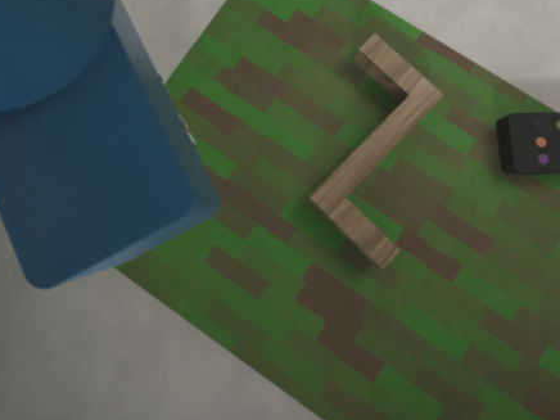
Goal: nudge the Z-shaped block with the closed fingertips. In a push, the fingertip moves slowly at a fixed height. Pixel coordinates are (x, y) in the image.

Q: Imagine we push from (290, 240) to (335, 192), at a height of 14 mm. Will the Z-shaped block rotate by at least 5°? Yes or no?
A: No
